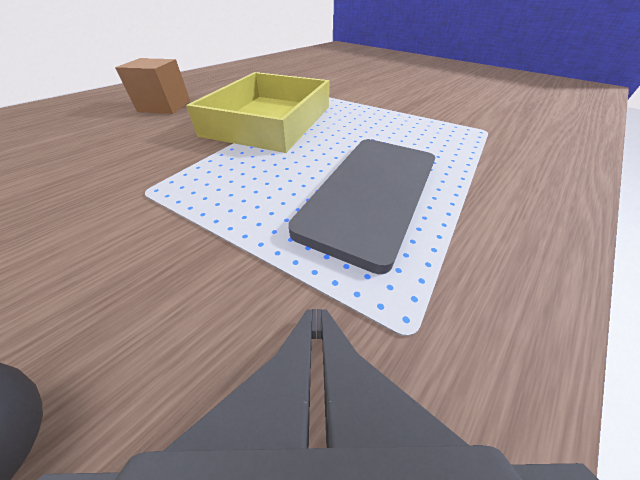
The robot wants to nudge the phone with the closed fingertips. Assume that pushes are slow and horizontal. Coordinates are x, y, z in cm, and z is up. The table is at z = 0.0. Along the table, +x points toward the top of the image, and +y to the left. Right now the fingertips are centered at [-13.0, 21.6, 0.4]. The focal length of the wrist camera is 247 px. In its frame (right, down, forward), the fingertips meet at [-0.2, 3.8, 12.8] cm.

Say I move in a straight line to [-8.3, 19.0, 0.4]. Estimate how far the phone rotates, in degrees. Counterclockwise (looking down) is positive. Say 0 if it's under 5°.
0

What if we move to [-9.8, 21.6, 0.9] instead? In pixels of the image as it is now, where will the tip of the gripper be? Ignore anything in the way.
[317, 257]
